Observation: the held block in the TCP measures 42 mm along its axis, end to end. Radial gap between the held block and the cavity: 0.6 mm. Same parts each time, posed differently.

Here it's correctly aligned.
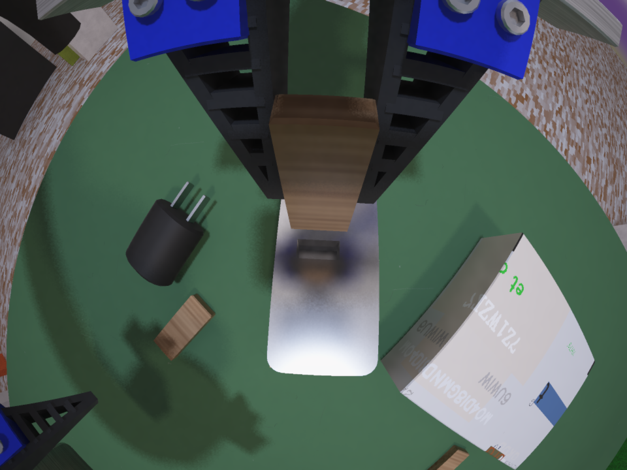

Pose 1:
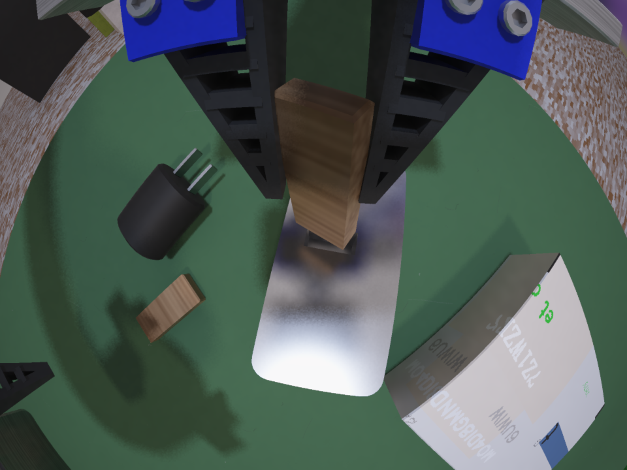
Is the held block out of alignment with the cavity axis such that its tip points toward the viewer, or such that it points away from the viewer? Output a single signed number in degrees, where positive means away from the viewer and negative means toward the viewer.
-7.6

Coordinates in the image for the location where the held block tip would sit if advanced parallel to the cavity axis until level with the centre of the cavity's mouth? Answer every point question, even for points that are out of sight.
[323, 241]

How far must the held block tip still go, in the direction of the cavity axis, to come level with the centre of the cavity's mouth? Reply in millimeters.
12.1 mm

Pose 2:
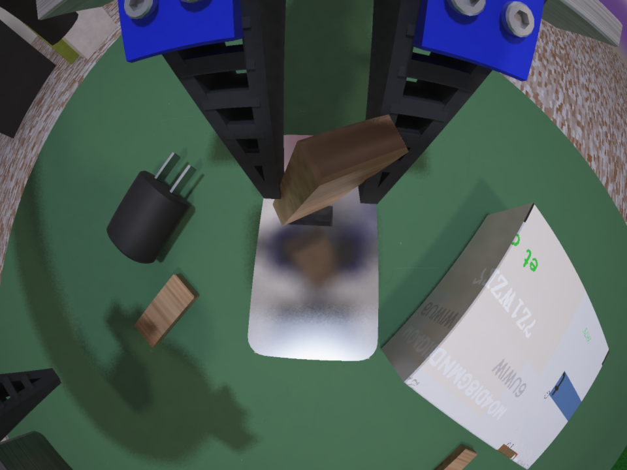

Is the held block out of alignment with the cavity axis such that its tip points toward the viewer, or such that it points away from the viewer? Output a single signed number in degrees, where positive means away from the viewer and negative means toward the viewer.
15.5

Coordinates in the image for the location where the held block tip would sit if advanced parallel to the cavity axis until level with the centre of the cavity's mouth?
[303, 224]

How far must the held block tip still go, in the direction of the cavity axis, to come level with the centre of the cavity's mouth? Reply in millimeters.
15.2 mm

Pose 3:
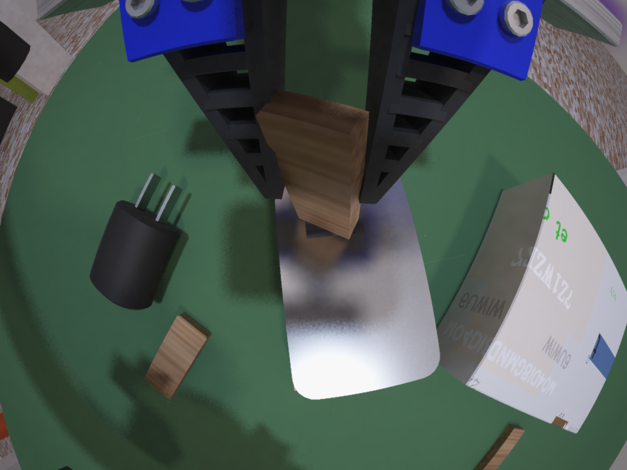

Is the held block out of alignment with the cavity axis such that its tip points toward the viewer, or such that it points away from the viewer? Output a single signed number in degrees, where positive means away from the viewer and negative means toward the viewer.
1.9

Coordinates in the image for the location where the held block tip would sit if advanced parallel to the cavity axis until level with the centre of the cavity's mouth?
[328, 220]

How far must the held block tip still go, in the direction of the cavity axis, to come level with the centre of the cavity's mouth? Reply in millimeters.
1.0 mm

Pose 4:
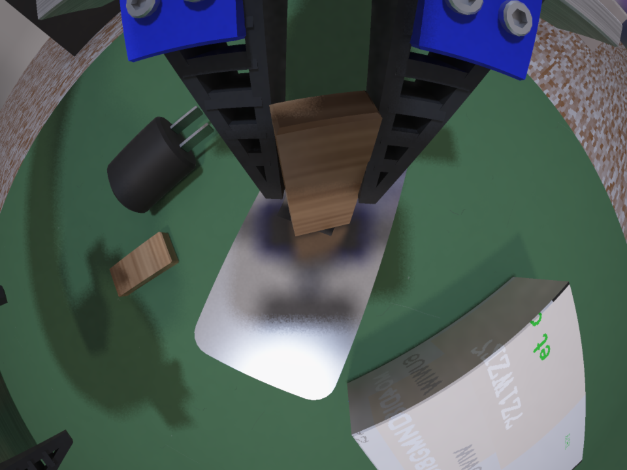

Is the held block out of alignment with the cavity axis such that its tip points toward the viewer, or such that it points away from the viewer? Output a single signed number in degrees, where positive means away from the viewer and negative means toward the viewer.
-1.0

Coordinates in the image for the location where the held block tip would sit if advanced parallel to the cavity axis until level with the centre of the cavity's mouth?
[319, 220]

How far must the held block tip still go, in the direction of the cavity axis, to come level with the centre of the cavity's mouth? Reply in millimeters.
0.3 mm

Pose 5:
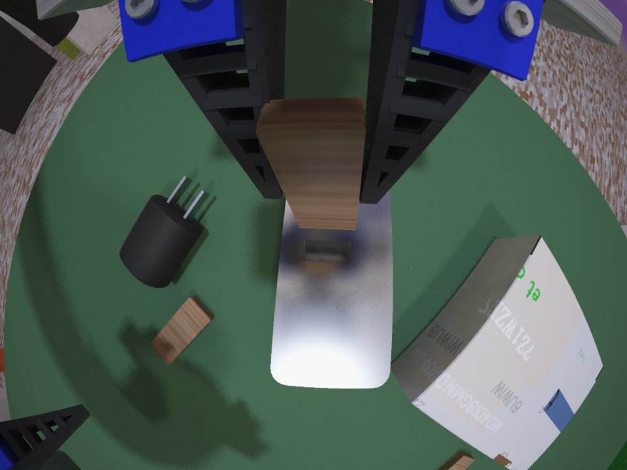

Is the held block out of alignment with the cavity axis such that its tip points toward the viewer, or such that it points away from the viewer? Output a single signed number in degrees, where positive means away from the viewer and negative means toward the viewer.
1.1

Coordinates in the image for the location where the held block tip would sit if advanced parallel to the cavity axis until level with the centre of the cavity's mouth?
[325, 240]

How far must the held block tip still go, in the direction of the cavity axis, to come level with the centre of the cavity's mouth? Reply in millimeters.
20.7 mm

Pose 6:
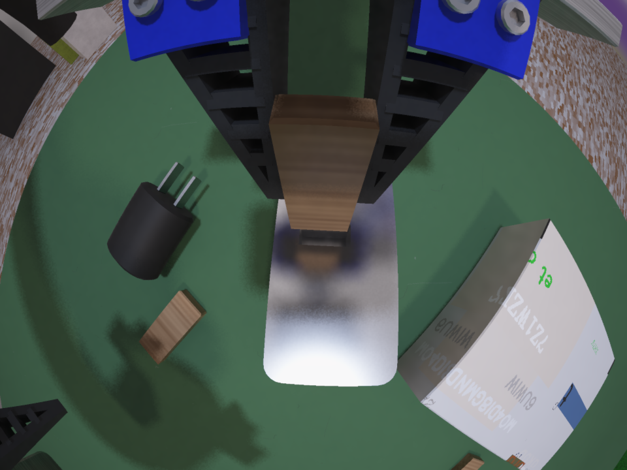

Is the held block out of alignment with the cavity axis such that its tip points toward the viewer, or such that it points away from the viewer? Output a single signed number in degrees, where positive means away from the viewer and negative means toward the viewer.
0.0

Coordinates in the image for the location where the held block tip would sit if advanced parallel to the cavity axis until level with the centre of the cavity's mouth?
[318, 234]

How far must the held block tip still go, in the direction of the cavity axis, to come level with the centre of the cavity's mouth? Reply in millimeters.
11.6 mm

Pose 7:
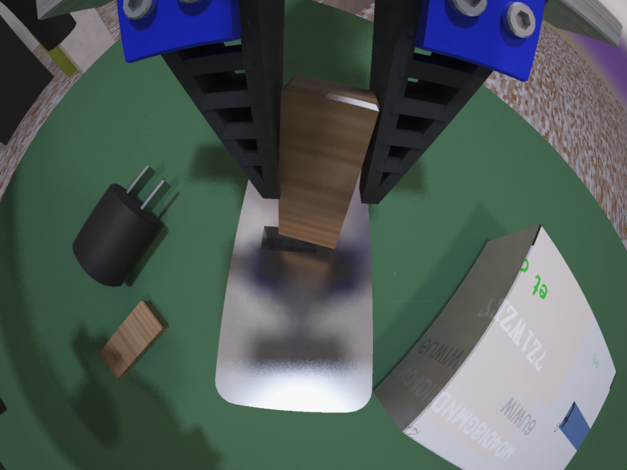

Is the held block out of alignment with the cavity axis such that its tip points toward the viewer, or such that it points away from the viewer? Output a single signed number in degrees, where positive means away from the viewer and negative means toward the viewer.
-7.1

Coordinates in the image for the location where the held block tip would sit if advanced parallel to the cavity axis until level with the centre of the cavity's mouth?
[308, 241]

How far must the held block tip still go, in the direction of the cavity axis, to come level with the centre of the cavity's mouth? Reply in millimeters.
5.0 mm
